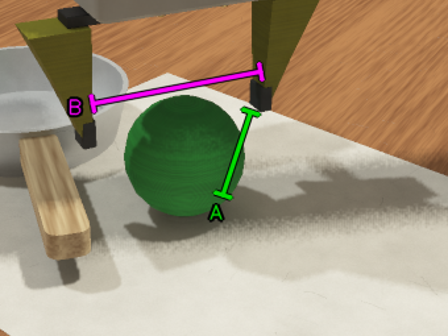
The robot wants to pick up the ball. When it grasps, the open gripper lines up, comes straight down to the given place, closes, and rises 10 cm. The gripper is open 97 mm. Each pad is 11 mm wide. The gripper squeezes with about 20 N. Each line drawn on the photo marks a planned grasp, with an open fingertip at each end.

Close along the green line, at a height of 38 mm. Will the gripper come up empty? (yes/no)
yes
